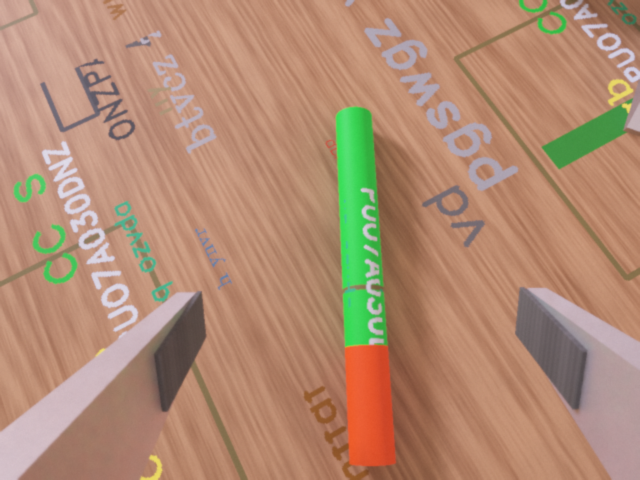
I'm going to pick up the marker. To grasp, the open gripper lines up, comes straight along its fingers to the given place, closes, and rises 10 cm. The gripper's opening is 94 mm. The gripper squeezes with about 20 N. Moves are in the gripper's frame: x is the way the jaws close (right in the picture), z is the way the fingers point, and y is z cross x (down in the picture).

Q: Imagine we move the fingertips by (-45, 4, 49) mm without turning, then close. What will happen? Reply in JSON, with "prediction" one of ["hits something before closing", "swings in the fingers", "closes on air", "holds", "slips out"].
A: {"prediction": "hits something before closing"}

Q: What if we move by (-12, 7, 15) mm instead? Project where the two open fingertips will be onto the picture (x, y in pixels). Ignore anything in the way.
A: (181, 315) and (461, 312)

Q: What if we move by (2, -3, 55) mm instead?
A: (241, 248) and (472, 245)

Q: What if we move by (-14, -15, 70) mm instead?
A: (210, 213) and (428, 209)

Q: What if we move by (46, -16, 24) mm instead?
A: (353, 240) and (635, 235)
